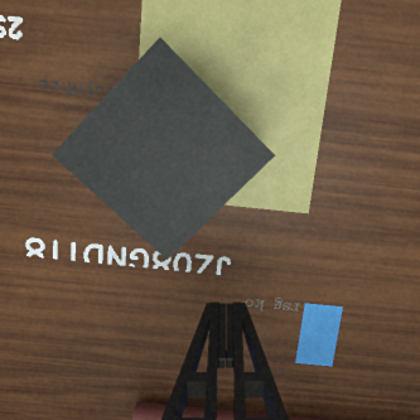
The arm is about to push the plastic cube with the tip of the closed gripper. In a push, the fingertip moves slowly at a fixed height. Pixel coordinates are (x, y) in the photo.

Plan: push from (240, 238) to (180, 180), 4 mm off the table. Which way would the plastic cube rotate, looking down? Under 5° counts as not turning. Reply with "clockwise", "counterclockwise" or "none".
clockwise
